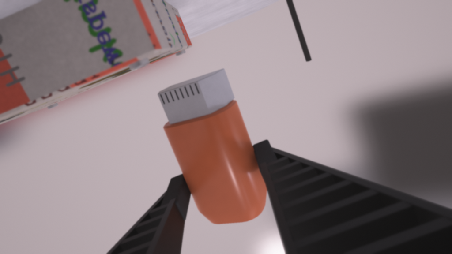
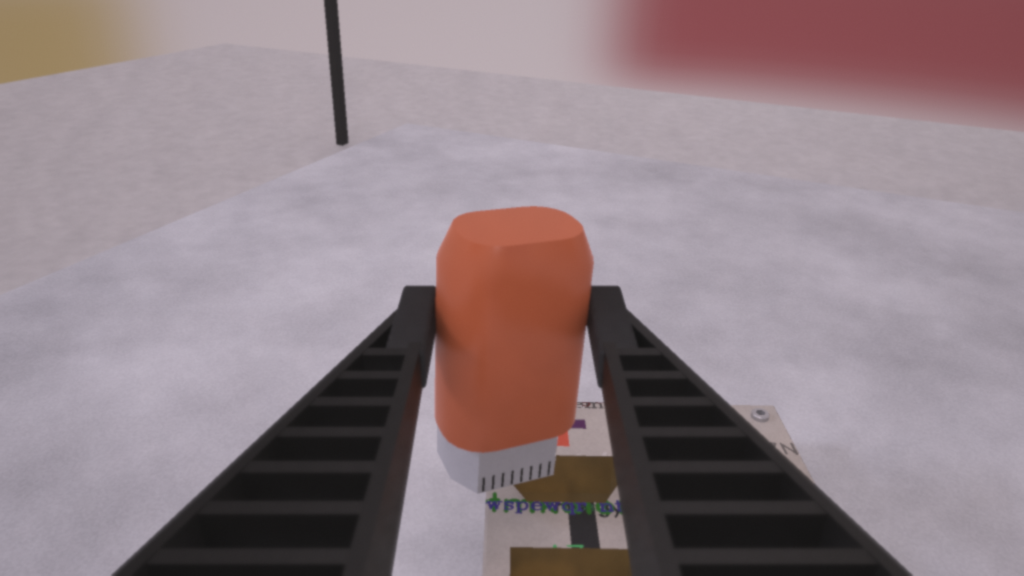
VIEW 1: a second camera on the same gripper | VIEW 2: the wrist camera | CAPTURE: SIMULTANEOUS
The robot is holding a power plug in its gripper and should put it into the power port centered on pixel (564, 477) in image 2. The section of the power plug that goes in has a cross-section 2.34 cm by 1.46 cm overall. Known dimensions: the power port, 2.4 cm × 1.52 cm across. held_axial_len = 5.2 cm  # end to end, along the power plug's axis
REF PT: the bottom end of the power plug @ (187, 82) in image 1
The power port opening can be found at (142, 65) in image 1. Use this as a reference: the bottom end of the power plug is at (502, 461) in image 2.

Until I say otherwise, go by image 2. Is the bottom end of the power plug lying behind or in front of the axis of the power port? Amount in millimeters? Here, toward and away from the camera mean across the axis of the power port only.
In front, 8.8 mm
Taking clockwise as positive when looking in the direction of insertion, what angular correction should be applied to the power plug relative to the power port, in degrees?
23.2°
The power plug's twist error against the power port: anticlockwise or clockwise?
The twist error is anticlockwise.
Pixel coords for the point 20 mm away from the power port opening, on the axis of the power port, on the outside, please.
(569, 404)
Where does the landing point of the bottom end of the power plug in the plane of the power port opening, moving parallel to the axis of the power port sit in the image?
(501, 502)
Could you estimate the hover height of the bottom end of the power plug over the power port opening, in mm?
11.0 mm
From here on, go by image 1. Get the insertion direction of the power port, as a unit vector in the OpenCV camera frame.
[-0.37, -0.90, -0.24]
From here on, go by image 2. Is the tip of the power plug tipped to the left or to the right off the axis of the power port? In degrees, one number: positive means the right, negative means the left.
-2.0
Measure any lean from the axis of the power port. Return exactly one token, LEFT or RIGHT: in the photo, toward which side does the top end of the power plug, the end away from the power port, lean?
RIGHT
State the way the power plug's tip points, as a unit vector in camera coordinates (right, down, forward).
[-0.06, 0.89, 0.45]
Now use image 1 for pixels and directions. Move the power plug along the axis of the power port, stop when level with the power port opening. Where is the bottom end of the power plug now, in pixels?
(173, 51)
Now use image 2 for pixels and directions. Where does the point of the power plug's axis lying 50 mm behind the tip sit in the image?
(517, 237)
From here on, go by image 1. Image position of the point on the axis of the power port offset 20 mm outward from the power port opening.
(165, 115)
